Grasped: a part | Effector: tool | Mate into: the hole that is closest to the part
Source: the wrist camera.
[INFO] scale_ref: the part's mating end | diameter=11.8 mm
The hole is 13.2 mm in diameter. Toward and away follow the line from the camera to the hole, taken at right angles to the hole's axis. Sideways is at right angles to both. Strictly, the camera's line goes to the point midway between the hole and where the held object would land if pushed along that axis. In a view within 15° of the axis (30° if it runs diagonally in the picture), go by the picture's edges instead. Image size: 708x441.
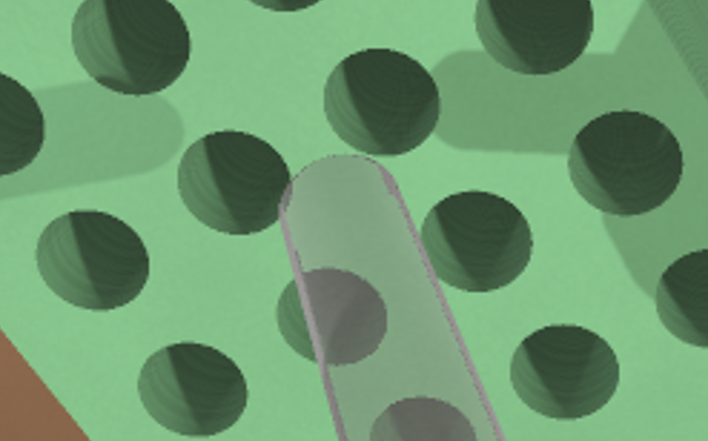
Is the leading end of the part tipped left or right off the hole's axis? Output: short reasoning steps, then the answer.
Leading end at (338, 203)
30 mm back along its center line: (399, 377)
If it were straight, that would be at (263, 369)
The difference has a component of 127.5 px right
At about 12.49 px/mm, that's 127.5 / 12.49 = 10.2 mm
Its back end leans asin(10.2 / 30) = 20° that way, so its leading end points left
Answer: left
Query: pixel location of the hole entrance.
(381, 103)
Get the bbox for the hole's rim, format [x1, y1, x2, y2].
[323, 48, 439, 156]
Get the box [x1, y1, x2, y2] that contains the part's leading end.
[283, 154, 392, 250]
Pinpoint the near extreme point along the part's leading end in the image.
(358, 156)
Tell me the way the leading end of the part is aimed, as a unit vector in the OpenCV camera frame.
[-0.35, -0.36, 0.86]
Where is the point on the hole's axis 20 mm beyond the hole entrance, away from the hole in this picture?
(347, 178)
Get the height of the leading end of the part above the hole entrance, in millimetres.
24.4 mm
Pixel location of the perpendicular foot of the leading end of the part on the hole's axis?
(338, 196)
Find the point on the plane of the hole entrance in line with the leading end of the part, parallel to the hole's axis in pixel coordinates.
(381, 108)
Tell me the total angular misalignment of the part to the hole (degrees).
21 degrees
